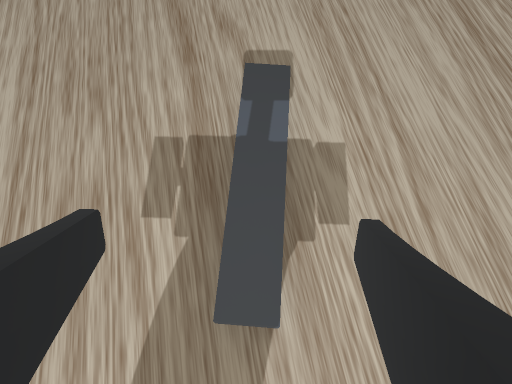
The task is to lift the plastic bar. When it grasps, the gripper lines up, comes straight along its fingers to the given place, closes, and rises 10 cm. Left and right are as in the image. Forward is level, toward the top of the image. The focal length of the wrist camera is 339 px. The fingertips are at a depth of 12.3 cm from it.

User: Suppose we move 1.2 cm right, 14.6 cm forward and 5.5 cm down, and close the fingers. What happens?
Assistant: The fingers miss it, and close on air.
